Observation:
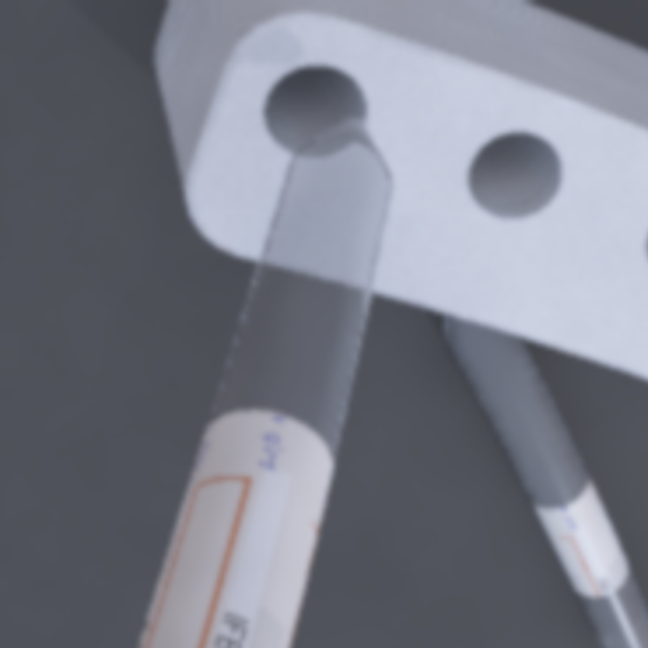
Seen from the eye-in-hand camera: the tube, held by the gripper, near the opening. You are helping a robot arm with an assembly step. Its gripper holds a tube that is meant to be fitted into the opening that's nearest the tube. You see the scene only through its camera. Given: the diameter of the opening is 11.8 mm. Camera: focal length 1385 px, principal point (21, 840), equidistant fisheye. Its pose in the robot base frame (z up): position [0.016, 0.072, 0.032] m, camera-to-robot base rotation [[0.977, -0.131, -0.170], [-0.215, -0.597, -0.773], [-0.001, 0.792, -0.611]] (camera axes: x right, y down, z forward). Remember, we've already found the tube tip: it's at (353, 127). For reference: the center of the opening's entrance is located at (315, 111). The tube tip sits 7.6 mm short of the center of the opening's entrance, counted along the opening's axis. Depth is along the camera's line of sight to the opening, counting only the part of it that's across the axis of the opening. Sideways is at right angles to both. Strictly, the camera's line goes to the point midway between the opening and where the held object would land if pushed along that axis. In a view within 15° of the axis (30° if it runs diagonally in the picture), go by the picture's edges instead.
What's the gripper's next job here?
Swing the tube's tail end 22° right and 4° towards the camera, pivoting on its tip. Shift the tube 3.0 mm left. Then guide it straight in.
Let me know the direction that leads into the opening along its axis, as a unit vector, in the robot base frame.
[0.00, 0.00, -1.00]
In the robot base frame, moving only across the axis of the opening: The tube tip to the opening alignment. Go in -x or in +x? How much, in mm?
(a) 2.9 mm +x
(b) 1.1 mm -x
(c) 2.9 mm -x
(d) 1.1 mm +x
c
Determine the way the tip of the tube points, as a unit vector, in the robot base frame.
[0.34, 0.17, -0.93]
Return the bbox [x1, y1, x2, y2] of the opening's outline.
[263, 64, 367, 157]
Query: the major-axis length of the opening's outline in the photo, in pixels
104
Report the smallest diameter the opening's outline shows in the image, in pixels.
93
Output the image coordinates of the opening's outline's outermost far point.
(336, 153)
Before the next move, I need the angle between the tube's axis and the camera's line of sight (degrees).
36
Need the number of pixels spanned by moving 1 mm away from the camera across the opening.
8.0
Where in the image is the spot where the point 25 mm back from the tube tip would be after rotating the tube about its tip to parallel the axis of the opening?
(405, 233)
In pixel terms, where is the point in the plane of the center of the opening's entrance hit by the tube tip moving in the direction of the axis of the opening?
(340, 101)
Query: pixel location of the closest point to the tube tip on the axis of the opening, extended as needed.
(327, 138)
